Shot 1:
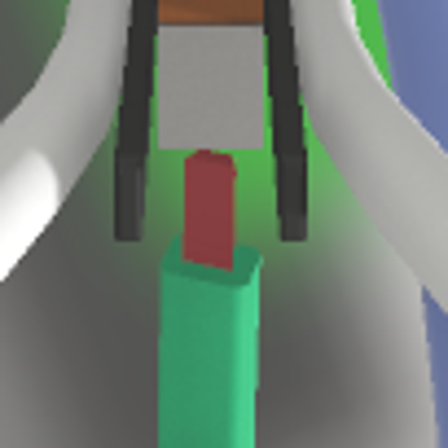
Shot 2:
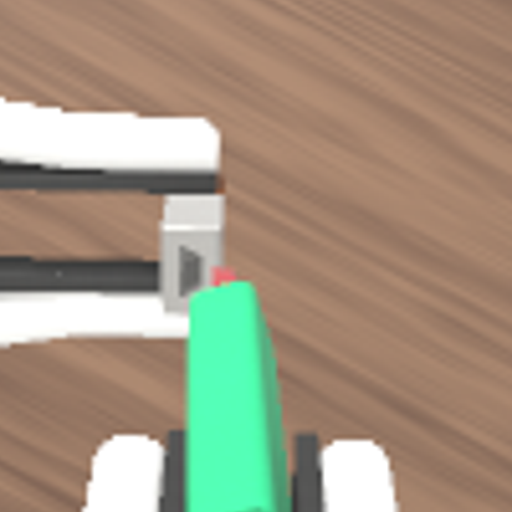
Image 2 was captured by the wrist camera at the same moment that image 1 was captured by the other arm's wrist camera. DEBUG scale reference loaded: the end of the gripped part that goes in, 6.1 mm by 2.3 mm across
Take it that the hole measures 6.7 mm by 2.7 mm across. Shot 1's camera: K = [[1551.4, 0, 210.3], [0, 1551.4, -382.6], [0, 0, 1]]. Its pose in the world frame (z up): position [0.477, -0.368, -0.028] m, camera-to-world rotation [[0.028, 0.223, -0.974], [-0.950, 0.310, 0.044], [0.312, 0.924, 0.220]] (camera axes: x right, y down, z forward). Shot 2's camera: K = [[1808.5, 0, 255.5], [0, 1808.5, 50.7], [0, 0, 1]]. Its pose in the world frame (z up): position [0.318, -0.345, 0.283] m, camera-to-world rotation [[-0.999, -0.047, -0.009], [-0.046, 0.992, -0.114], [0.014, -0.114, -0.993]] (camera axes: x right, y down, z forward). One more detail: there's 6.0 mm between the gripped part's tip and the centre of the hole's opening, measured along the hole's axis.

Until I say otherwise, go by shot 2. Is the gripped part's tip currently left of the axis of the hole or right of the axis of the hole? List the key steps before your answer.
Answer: Tip at [229, 287], hole at [190, 272]
Gap along the axis ≈ 6.0 mm
Pushed straight in, it lands at [230, 270]
Its miss has a component of 39.0 px right
Scale that way ≈ 8.25 px/mm
Offset = 39.0 / 8.25 = 4.7 mm
So: right
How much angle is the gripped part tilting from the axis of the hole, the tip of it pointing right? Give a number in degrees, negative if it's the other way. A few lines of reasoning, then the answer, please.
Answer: Tip at [229, 287]
50 mm back along its center line: [239, 479]
If it were straight, that would be at [220, 468]
The difference has a component of 20.1 px right
At about 10.99 px/mm, that's 20.1 / 10.99 = 1.8 mm
Its back end leans asin(1.8 / 50) = 2° that way, so its tip points left
So: -2
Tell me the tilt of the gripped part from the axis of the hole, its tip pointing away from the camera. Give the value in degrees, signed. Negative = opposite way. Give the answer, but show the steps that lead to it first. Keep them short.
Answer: If it were straight, the gripped part would be seen about 19° from end-on
It's seen about 20° from end-on
Its back end leans 20 - 19 = 1° away from the camera, so its tip points towards the camera
So: -1
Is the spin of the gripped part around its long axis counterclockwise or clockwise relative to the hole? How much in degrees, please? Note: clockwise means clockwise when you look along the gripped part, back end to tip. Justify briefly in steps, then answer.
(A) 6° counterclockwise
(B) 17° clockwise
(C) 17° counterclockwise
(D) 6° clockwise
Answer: Across its tip, its midline runs from [220, 289] to [238, 284]
Matched to the hole, that would run from [219, 286] to [239, 287]
So it's rolled about 17° counterclockwise
So: C
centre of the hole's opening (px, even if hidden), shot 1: [210, 132]
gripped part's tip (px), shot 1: [213, 157]
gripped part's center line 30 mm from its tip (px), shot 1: [207, 377]
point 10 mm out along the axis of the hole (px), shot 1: [210, 213]
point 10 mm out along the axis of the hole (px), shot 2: [187, 300]
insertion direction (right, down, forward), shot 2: [0.00, -0.20, 0.98]
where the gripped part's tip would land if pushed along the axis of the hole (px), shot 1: [213, 109]
